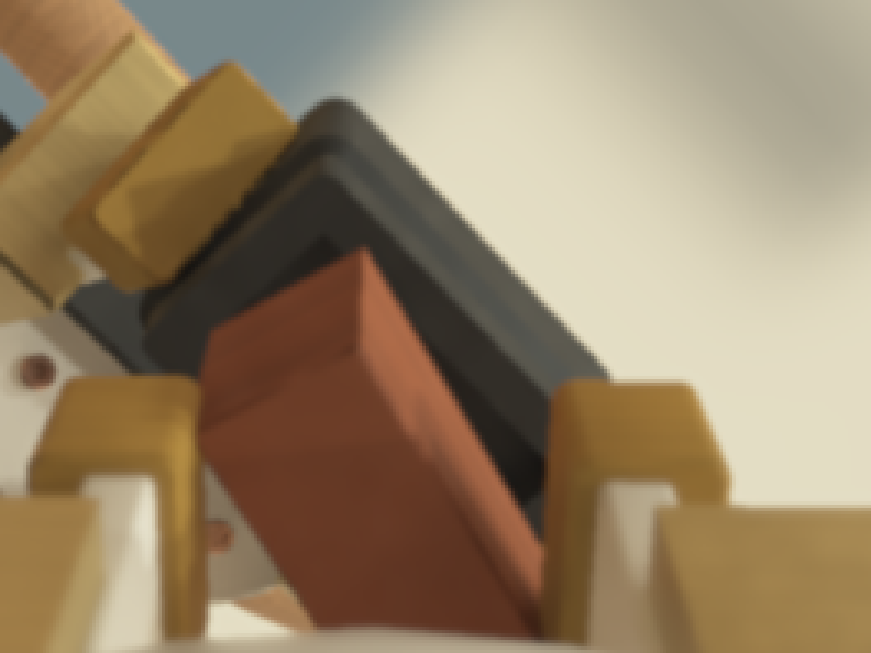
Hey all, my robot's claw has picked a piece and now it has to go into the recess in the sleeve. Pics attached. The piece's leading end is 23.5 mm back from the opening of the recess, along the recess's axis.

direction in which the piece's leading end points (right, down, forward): [0.06, -0.44, 0.90]
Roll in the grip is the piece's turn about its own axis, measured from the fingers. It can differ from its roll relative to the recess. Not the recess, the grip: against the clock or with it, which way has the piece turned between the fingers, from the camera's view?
against
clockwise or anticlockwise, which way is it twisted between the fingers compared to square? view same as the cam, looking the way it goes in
anticlockwise
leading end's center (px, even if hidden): (383, 443)
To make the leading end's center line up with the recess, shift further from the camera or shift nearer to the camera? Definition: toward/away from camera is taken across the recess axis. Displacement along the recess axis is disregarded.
further
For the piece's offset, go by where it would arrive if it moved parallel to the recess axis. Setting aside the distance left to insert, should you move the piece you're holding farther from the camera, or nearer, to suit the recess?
Farther
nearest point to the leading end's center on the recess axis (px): (376, 525)
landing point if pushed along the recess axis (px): (388, 337)
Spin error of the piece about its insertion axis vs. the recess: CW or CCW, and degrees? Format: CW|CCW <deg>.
CW 14
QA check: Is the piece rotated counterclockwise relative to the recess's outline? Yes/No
No
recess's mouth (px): (382, 411)
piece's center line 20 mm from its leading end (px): (382, 558)
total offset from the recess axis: 7.6 mm
